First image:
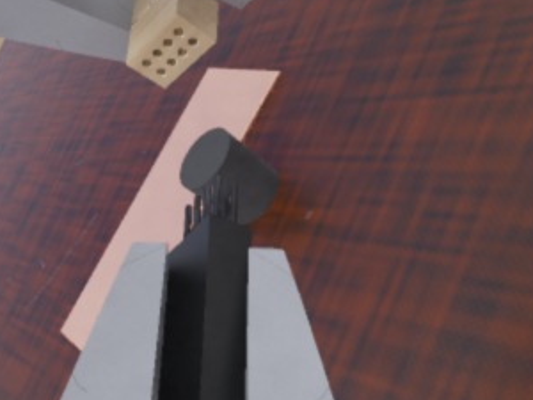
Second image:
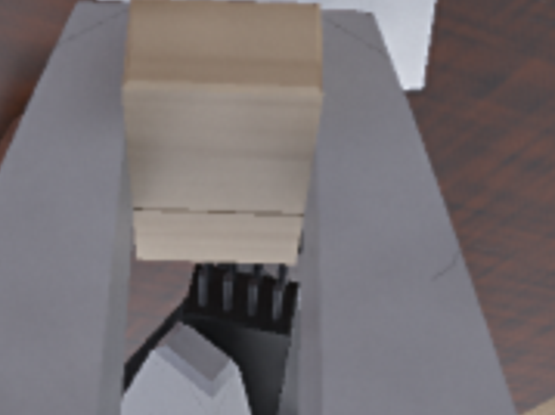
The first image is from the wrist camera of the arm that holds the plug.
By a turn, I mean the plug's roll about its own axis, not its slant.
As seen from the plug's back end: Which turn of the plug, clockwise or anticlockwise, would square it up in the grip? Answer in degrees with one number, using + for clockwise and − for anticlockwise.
-28.2
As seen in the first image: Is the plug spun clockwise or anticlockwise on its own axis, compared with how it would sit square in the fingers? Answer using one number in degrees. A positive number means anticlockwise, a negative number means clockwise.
-28.2
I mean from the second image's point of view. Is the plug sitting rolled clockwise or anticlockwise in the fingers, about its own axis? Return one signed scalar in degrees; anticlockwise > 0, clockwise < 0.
28.2
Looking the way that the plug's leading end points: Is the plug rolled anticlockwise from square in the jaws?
No
